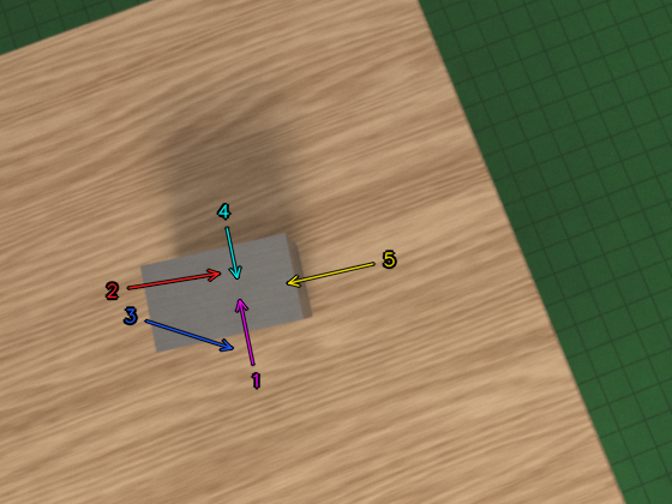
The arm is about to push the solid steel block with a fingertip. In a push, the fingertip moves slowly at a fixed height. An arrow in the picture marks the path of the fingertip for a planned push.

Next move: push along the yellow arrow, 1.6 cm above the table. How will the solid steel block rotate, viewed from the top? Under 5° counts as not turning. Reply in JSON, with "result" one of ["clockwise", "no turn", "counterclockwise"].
{"result": "no turn"}
